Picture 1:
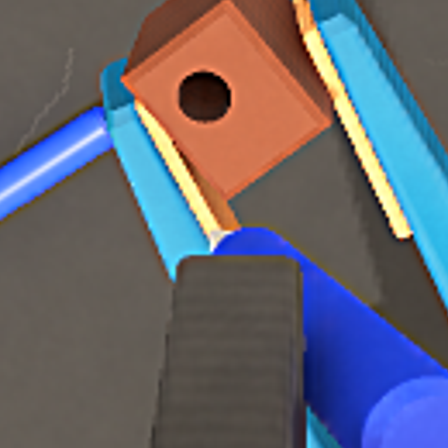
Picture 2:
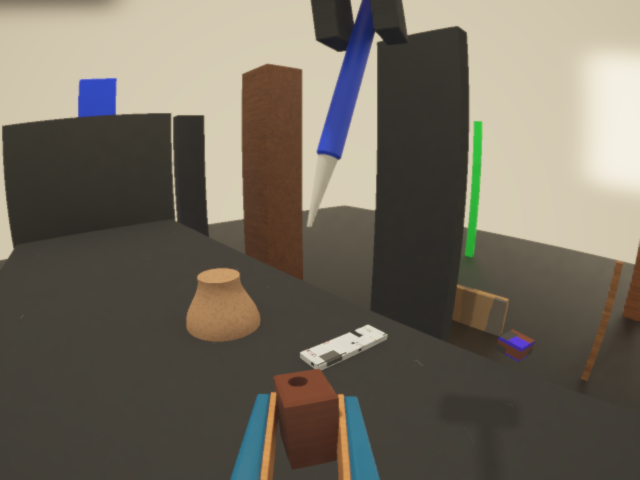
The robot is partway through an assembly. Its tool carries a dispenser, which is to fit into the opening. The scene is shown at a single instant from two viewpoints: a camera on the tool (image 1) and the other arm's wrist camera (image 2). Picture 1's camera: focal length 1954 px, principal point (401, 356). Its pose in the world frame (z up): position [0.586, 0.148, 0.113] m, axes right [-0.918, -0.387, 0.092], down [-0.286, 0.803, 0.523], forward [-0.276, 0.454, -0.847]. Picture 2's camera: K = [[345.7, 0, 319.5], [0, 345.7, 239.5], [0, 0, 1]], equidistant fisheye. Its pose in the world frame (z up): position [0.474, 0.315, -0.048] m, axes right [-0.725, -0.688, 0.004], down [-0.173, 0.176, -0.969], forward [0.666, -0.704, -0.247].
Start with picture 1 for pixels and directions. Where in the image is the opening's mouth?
(204, 97)
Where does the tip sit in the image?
(215, 235)
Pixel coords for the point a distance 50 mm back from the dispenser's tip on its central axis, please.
(301, 320)
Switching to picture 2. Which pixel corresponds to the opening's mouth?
(297, 381)
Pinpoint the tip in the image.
(309, 226)
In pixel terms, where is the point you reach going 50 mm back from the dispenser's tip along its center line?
(347, 87)
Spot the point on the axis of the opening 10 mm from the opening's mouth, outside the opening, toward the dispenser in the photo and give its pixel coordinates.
(296, 357)
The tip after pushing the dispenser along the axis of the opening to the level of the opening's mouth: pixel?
(316, 380)
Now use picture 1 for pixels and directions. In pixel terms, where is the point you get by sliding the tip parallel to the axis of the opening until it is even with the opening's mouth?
(248, 74)
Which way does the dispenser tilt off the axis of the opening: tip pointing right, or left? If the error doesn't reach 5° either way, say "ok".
Left
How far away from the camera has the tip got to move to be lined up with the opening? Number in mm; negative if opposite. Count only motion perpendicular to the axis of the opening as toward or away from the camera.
4.5
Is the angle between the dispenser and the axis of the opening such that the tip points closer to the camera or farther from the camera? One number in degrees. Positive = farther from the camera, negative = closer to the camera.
17
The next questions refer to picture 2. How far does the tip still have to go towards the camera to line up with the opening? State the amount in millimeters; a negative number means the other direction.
0.3
